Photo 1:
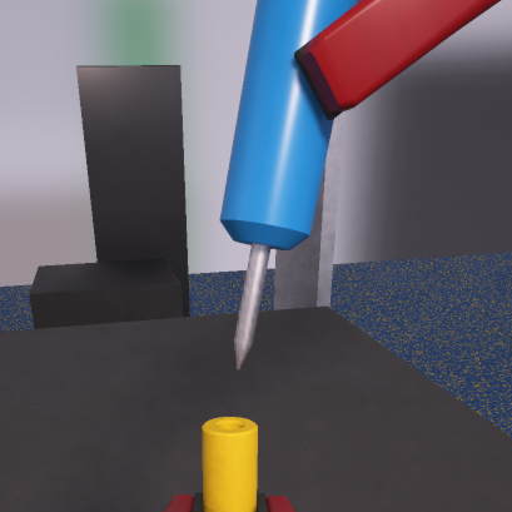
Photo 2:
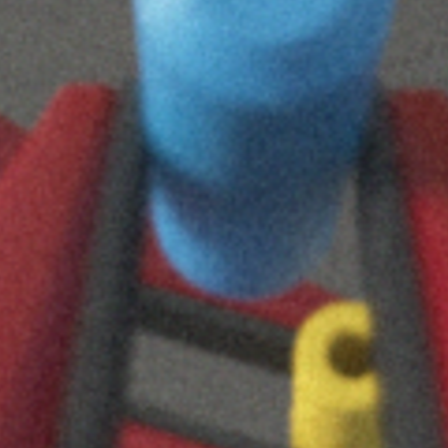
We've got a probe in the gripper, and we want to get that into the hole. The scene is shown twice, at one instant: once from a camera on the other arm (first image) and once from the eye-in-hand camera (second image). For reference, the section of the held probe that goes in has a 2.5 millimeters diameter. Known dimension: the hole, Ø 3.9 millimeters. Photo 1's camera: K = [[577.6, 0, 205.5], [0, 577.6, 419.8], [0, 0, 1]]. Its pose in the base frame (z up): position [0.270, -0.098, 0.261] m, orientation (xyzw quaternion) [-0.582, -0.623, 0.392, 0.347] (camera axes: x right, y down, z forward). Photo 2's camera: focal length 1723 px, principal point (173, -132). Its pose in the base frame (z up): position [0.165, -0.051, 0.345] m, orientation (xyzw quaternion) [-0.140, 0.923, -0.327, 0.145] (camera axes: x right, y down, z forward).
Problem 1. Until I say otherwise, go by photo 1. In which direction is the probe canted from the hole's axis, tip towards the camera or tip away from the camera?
Towards
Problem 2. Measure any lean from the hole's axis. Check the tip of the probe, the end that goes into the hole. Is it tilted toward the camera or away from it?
Toward the camera
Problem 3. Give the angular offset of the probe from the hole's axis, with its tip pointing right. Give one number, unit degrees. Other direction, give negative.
-10
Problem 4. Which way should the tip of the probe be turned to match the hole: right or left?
Right
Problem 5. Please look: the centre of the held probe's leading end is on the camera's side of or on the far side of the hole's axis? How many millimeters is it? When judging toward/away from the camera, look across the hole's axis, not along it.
8.6 mm to the camera's side
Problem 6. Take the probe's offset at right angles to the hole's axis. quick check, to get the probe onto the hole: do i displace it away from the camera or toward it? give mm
away from the camera, 8.6 mm
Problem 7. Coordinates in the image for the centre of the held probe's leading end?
(238, 369)
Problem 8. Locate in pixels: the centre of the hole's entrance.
(229, 424)
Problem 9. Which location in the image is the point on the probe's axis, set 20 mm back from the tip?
(268, 209)
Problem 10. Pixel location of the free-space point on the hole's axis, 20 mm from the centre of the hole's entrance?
(230, 289)
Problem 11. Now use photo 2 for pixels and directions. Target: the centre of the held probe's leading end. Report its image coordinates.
(240, 276)
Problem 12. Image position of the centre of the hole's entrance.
(353, 353)
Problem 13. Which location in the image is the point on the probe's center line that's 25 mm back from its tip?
(248, 176)
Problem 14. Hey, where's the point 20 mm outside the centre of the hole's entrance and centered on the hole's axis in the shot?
(368, 237)
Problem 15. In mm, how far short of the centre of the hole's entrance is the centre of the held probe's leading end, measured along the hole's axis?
10.5 mm
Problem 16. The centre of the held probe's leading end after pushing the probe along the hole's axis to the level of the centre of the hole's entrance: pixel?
(240, 334)
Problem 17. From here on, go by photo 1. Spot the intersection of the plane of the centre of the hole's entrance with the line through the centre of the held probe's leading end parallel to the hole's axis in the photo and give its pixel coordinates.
(237, 444)
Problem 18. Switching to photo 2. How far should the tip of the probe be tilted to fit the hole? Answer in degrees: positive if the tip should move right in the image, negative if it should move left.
+2°
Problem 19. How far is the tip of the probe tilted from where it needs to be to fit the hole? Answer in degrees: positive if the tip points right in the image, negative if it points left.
-2°
